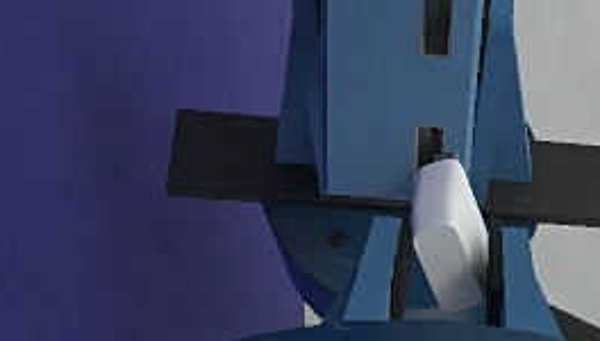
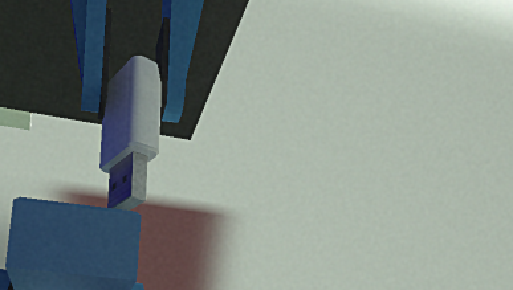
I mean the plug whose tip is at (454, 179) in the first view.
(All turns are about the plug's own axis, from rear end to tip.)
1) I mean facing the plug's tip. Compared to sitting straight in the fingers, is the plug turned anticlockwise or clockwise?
clockwise
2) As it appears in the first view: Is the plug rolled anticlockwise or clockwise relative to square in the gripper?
anticlockwise
